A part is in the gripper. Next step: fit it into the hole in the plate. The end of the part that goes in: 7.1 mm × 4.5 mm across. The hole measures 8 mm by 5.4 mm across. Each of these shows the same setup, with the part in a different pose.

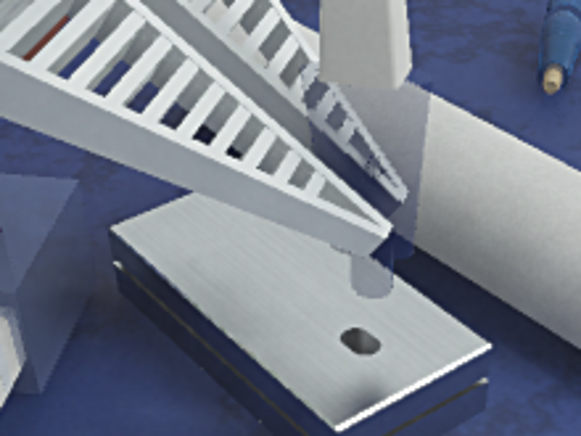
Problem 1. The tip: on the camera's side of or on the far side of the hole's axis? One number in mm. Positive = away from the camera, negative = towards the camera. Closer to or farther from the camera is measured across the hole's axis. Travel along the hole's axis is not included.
0
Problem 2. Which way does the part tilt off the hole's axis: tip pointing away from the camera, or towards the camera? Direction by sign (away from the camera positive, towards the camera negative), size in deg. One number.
-3
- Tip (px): (372, 291)
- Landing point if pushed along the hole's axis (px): (371, 343)
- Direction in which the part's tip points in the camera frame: [0.05, 0.73, 0.69]

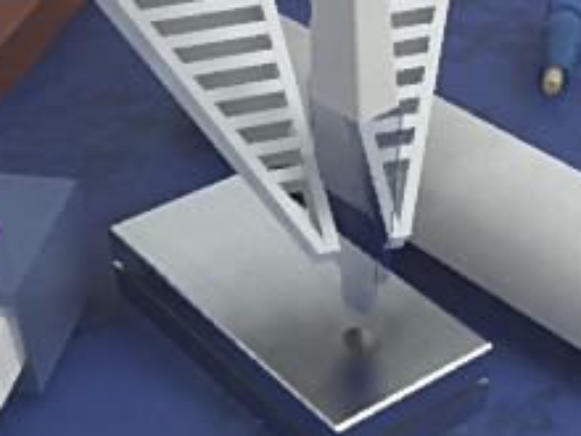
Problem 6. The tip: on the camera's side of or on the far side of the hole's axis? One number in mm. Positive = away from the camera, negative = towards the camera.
2
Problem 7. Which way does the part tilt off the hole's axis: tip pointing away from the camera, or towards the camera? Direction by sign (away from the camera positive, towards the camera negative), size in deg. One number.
0
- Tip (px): (359, 304)
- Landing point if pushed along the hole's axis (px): (359, 333)
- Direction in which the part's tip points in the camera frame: [0.03, 0.70, 0.71]

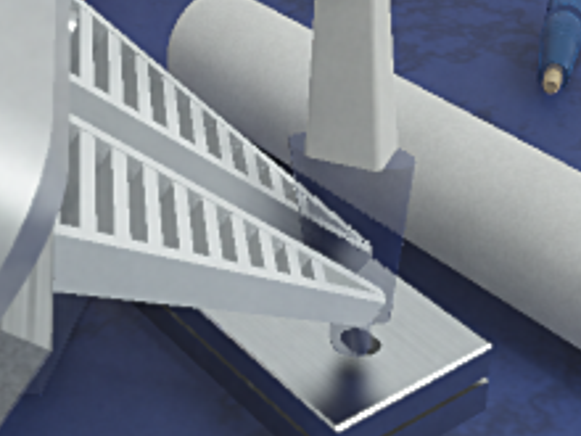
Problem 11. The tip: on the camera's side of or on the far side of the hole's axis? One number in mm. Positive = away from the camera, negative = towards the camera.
-4
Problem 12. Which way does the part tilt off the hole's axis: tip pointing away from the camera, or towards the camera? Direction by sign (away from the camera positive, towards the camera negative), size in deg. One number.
0
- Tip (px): (350, 349)
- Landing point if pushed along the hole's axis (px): (350, 357)
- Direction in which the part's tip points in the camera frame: [0.00, 0.69, 0.72]

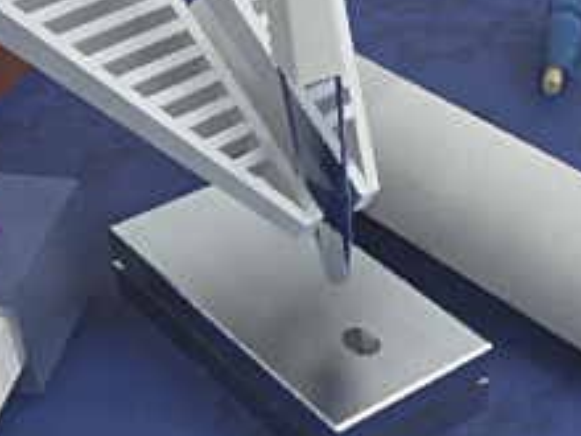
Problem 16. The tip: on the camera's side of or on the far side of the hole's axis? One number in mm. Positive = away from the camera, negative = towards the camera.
5
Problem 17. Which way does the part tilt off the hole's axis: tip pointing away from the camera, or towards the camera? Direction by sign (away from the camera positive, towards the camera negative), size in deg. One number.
-1
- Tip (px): (336, 275)
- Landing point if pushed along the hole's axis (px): (337, 323)
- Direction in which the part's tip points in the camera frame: [0.11, 0.70, 0.70]

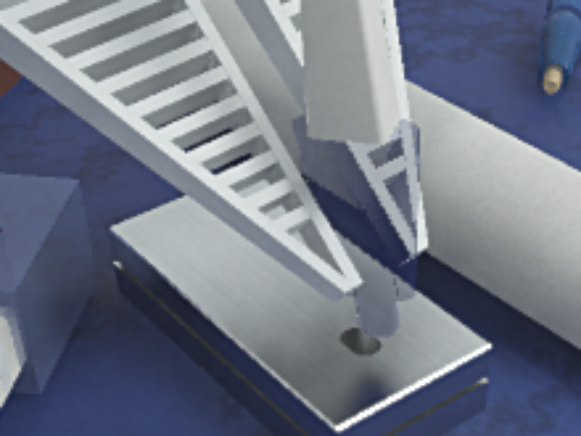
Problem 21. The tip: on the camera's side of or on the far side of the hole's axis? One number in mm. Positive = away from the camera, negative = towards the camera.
-4
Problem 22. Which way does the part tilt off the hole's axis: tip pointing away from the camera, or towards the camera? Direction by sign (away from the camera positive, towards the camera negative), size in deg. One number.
0
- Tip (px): (380, 329)
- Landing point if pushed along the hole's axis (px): (379, 355)
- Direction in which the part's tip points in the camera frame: [0.12, 0.69, 0.72]

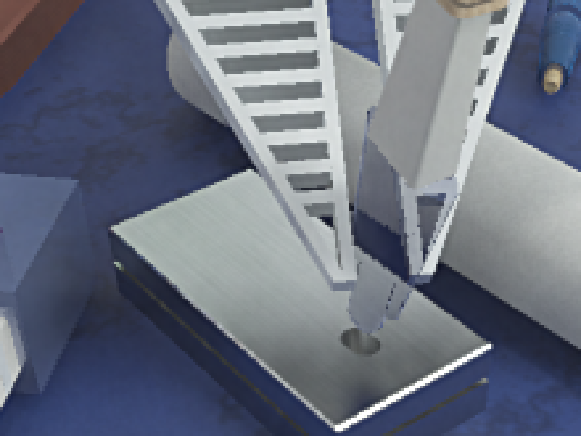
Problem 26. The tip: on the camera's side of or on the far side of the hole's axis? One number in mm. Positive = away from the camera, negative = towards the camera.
-4
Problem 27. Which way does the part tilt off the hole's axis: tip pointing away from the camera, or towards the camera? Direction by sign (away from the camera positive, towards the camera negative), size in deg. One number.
13
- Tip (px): (363, 320)
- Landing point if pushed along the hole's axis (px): (363, 355)
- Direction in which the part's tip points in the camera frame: [-0.16, 0.51, 0.85]

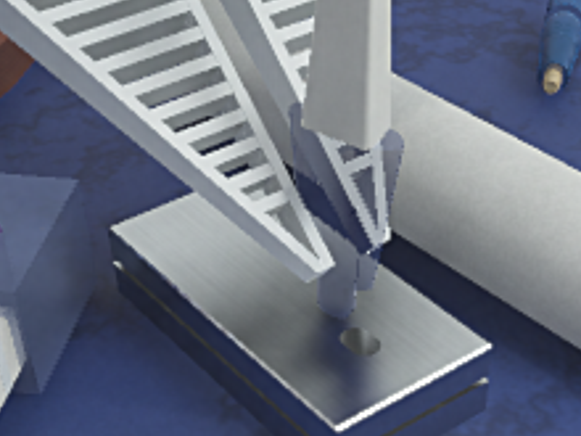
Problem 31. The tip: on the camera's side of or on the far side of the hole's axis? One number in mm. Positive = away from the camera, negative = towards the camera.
8
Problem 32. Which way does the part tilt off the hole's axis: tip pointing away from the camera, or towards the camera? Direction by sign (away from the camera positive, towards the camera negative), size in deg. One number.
5
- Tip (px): (335, 309)
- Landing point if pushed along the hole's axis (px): (335, 311)
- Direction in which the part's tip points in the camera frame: [-0.05, 0.64, 0.77]

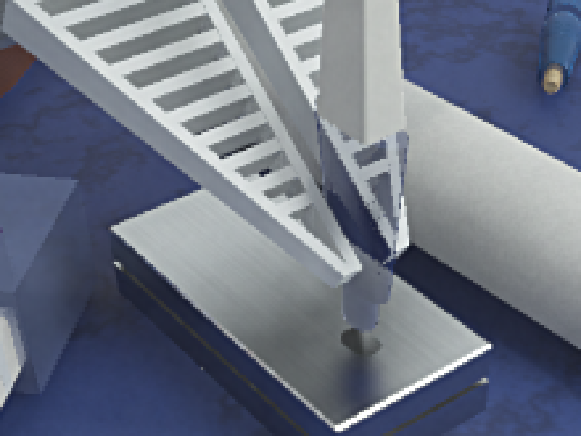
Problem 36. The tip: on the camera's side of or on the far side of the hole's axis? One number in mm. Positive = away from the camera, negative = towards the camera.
0
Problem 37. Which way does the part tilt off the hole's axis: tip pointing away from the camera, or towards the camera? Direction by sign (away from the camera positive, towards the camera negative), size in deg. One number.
0
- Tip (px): (360, 322)
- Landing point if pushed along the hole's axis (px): (360, 341)
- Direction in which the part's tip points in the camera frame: [0.01, 0.70, 0.72]
